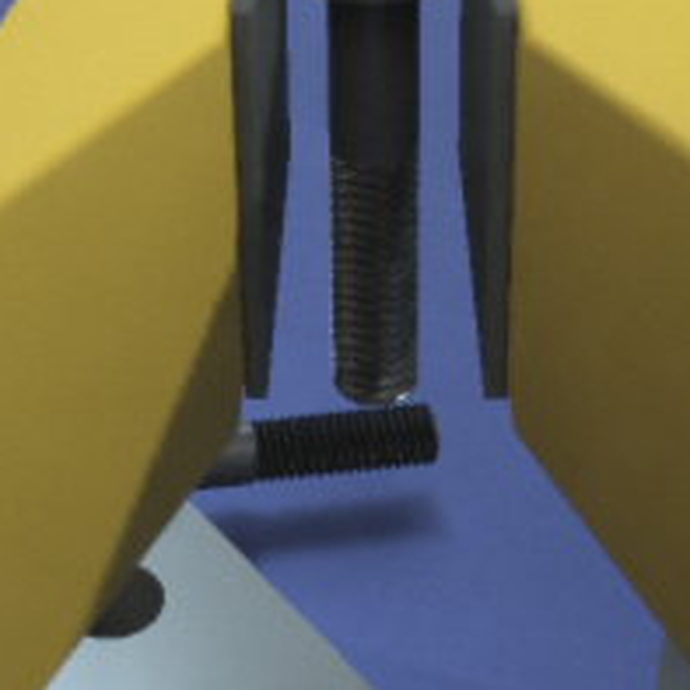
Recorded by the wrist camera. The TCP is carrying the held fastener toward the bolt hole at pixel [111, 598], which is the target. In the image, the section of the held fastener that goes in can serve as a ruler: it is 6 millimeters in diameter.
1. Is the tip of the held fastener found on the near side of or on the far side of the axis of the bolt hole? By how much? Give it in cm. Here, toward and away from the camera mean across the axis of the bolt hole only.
far side, 0.43 cm
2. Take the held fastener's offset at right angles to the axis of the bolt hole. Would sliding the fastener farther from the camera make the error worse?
Yes
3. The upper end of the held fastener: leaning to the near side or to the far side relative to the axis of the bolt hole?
near side
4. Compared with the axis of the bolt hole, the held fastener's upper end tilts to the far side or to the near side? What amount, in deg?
near side, 3.5°
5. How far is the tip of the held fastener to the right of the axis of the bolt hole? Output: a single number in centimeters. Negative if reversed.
1.69
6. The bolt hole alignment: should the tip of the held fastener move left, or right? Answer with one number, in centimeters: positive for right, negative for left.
-1.69
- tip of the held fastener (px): [375, 380]
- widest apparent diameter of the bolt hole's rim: 109 px
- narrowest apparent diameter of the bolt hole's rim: 78 px
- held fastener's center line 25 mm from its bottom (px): [373, 47]
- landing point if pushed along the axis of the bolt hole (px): [358, 566]
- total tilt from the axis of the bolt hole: 6.0°
